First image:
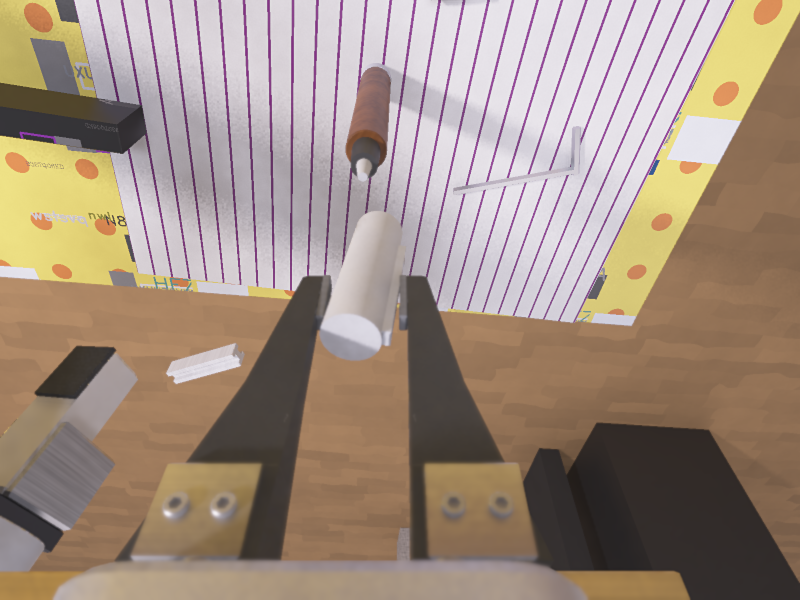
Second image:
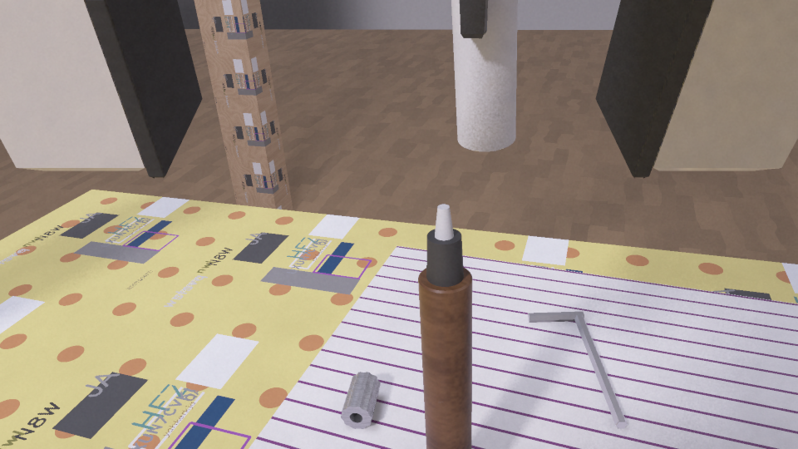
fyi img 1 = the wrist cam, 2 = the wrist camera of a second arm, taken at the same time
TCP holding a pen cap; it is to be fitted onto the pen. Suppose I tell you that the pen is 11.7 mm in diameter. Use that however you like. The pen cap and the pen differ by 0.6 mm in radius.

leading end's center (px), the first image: [379, 231]
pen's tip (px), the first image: [362, 176]
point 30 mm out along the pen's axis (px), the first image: [356, 217]
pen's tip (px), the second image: [443, 206]
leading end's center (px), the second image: [486, 139]
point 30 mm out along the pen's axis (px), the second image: [441, 108]
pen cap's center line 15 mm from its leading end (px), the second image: [485, 88]
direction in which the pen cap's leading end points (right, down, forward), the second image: [0.10, 0.83, 0.55]
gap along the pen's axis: 19.1 mm
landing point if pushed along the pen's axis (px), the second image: [485, 199]
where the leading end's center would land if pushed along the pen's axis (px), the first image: [381, 205]

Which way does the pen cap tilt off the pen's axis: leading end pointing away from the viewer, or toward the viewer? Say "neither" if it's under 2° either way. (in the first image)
neither

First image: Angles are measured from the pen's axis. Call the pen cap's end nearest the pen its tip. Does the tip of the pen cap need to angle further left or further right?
Further left

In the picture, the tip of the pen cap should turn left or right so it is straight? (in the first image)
left

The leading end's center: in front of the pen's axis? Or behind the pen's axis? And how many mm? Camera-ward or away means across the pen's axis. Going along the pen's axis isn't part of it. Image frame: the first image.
10.9 mm behind

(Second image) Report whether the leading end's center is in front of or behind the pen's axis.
behind

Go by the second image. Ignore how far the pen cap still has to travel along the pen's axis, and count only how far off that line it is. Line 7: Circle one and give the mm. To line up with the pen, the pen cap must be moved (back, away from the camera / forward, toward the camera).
Forward, toward the camera, 5.0 mm

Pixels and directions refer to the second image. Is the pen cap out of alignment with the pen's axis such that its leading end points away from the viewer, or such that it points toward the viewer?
away

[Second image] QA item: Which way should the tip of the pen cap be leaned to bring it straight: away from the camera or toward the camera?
The tip should be leaned 6° toward the camera.
